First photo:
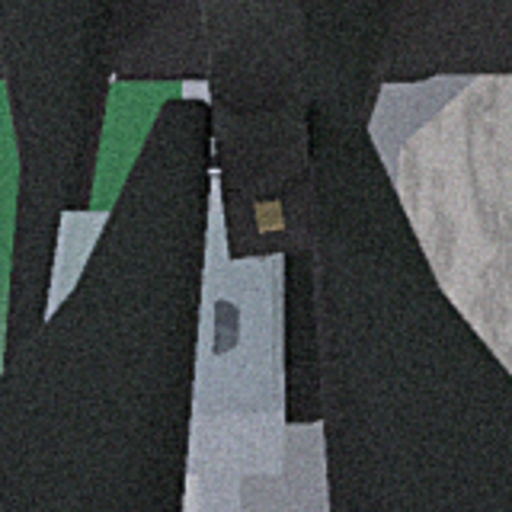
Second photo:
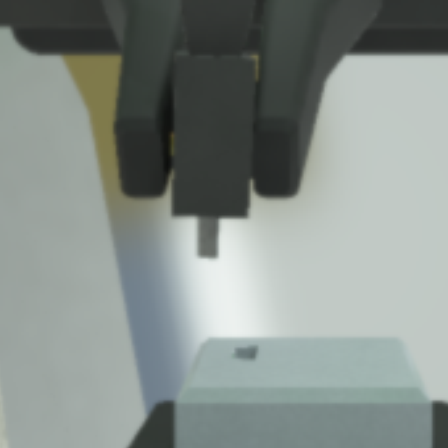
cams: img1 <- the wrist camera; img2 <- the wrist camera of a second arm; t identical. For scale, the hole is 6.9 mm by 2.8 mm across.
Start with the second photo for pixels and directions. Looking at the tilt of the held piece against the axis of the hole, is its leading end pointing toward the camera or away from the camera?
Away
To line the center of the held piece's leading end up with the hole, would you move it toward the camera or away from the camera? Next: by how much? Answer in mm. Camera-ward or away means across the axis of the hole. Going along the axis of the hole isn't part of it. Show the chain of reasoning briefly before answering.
The second photo: leading end at [206, 253], hole at [245, 352]
The first photo: leading end at [264, 236], hole at [226, 326]
Let g be the gap along the axis, d the offset away from the second photo's camera, and s the offset to the right in the second photo
s ≈ -4.4 mm
In the second photo it looks 11.6 mm out along the axis: 0.97 g + 0.25 d = 11.6
In the first photo it looks 8.8 mm out along the axis: 0.49 g - 0.87 d - 0.03 s = 8.8
Solving: g = 12.7 mm, d = -2.8 mm
Final answer: Away, 2.8 mm
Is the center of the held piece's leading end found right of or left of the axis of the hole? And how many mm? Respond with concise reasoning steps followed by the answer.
Leading end at [206, 253], hole at [245, 352]
Gap along the axis ≈ 12.7 mm
Pushed straight in, it lands at [207, 359]
Its miss has a component of 37.2 px left
Scale that way ≈ 8.37 px/mm
Offset = 37.2 / 8.37 = 4.4 mm
Final answer: Left, 4.4 mm
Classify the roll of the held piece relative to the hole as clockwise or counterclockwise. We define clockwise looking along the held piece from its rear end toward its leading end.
Counterclockwise
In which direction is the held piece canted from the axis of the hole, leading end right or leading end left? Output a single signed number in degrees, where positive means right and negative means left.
-3
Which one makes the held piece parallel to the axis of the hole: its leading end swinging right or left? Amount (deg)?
Right, 3°
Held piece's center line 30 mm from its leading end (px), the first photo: [248, 27]
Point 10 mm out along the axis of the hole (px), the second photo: [244, 271]
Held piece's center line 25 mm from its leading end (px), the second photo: [214, 34]
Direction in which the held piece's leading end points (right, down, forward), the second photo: [-0.06, 0.98, 0.21]
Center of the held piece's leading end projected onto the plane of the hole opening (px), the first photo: [264, 300]
